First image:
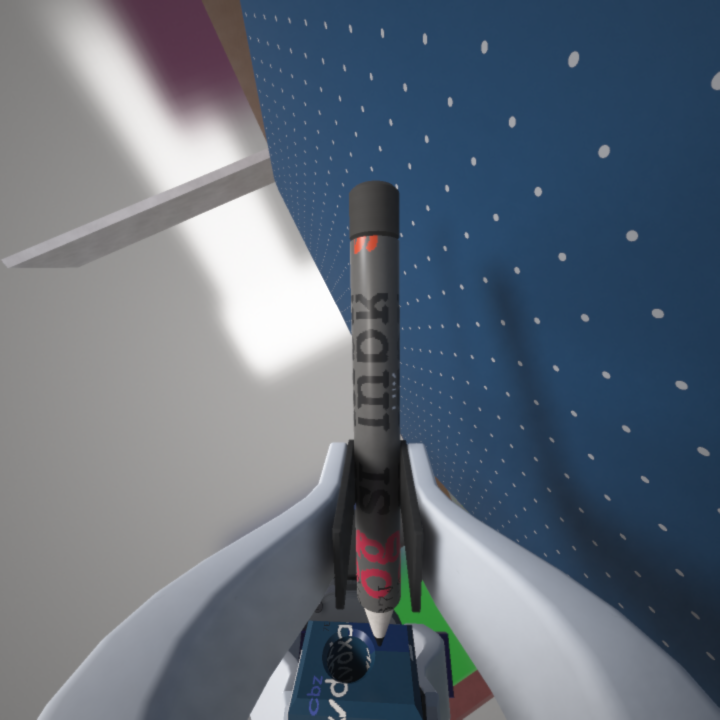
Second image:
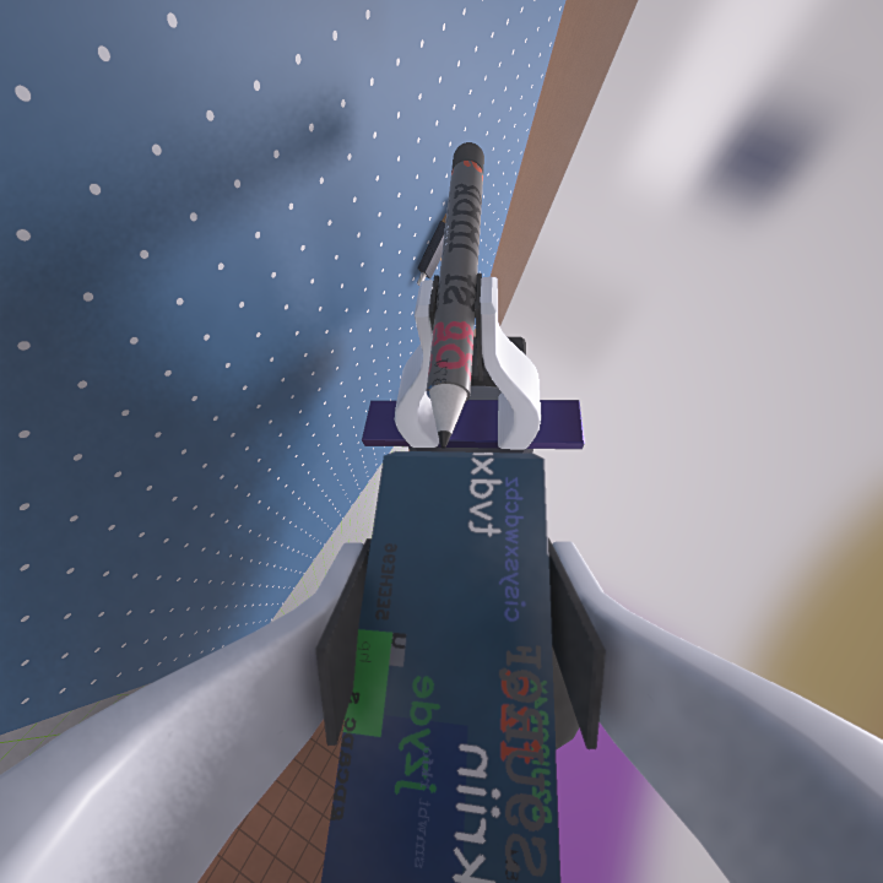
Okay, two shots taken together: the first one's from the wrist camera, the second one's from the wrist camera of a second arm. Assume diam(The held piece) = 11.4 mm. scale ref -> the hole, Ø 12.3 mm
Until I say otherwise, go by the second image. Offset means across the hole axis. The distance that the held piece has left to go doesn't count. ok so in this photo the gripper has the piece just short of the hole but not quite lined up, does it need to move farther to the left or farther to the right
farther to the right
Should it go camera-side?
Yes.
